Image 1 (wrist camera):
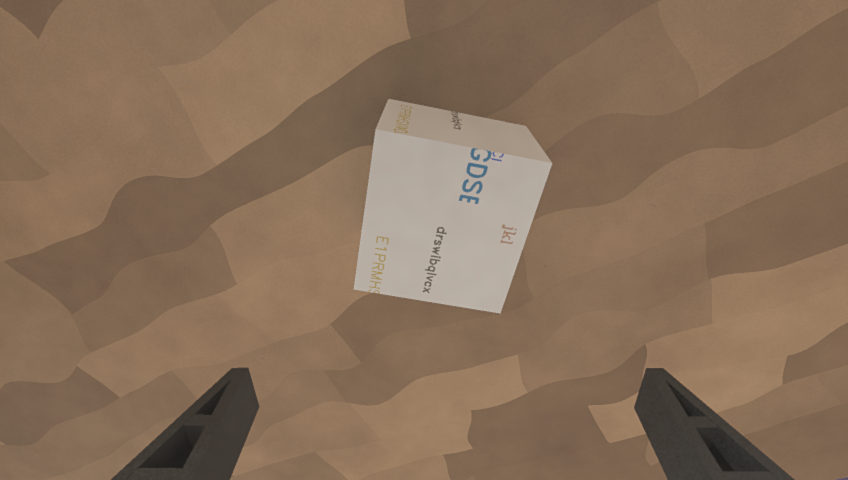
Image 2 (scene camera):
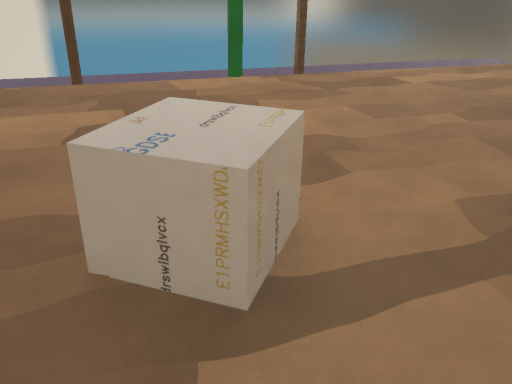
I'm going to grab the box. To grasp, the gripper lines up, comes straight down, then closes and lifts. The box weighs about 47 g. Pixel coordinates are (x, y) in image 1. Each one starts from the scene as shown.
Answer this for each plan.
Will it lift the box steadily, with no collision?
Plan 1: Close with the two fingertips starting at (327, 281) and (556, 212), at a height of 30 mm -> Yes
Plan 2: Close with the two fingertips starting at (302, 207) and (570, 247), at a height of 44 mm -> Yes
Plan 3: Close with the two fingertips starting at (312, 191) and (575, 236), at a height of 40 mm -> Yes
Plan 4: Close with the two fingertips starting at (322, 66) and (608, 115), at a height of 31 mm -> No
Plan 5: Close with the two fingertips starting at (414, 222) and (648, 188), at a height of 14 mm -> No
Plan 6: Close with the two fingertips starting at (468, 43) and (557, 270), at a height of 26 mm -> No
